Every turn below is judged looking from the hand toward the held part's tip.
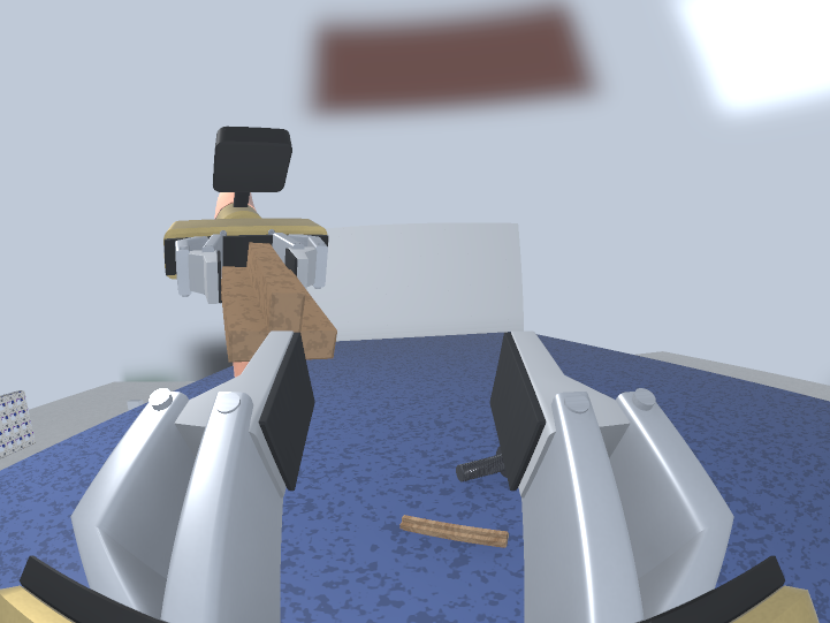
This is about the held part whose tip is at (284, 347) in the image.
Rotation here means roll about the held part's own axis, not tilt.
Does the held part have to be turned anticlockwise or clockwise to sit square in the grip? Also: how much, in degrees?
5 degrees clockwise
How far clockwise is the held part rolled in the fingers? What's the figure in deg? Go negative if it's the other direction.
-5
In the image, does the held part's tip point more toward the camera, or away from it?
toward
